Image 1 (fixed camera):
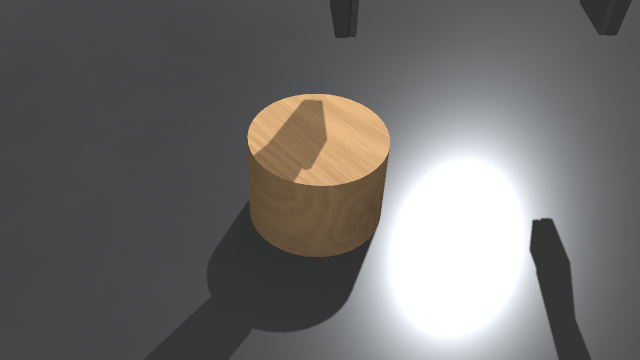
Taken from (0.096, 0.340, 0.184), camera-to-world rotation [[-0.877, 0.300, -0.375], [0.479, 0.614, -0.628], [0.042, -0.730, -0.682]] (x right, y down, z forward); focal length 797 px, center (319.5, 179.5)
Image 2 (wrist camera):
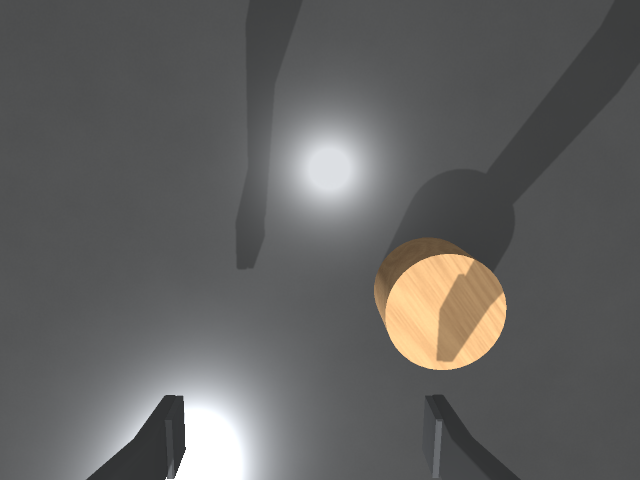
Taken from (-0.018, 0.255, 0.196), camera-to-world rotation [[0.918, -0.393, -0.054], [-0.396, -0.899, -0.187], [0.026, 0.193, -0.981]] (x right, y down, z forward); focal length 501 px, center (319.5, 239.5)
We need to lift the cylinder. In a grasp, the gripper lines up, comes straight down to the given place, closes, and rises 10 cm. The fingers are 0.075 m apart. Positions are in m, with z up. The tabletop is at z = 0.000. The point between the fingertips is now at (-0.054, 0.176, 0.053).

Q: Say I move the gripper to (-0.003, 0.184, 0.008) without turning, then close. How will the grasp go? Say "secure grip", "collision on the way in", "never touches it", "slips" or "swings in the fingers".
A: secure grip

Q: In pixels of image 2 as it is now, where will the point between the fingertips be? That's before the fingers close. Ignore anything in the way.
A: (413, 294)

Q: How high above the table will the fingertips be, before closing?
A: 0.008 m
